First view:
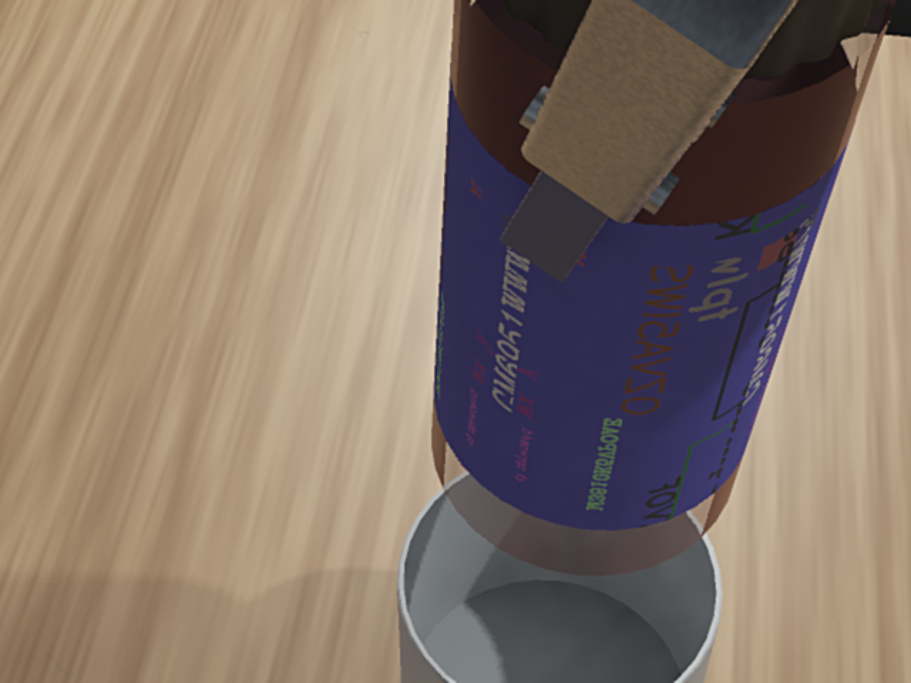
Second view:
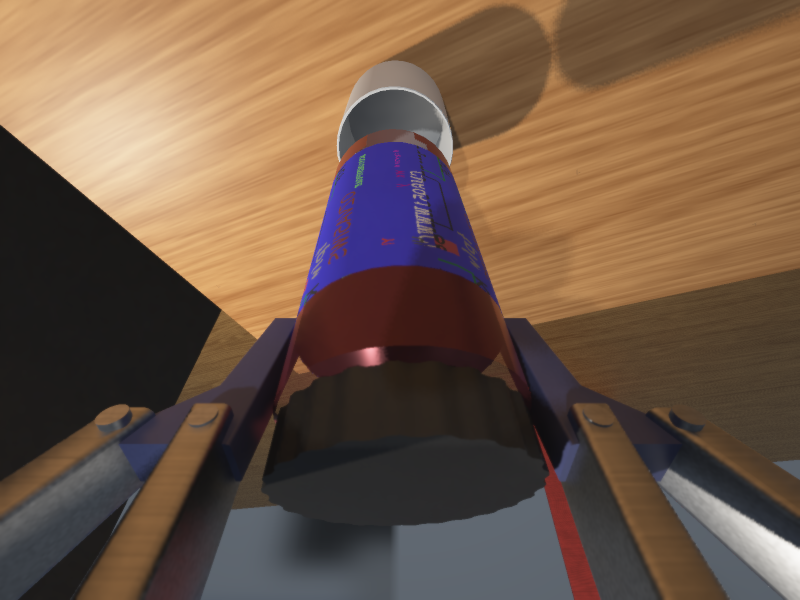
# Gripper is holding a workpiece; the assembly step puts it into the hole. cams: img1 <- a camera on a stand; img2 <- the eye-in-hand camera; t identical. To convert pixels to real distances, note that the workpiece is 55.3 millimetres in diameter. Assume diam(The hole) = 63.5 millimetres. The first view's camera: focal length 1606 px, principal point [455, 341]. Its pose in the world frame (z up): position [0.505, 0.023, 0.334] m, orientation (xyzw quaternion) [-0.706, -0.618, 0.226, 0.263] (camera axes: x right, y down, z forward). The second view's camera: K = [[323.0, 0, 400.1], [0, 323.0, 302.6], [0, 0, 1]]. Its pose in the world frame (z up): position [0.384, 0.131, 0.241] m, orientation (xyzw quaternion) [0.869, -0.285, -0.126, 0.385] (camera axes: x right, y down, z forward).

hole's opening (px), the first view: [559, 578]
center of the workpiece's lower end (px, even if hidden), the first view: [583, 446]
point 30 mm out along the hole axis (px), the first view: [568, 492]
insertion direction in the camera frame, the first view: [-0.01, 0.65, 0.76]
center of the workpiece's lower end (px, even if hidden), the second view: [393, 191]
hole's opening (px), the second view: [395, 154]
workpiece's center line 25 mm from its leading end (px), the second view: [395, 219]
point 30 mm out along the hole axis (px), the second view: [394, 179]
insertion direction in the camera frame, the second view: [0.00, -0.74, 0.67]
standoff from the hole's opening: 45.7 mm
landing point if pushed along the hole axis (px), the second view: [395, 150]
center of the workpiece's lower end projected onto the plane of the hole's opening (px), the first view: [568, 581]

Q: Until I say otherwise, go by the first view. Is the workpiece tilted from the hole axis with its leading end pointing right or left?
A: left

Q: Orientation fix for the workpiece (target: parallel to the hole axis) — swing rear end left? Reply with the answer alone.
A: yes

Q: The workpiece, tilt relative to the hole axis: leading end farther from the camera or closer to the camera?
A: farther

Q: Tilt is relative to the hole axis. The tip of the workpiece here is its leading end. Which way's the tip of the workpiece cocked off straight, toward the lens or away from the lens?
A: Away

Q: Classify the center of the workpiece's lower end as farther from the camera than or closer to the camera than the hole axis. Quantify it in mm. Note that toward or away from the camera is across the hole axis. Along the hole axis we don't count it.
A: 0.7 mm closer

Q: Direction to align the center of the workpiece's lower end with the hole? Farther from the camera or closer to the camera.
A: farther
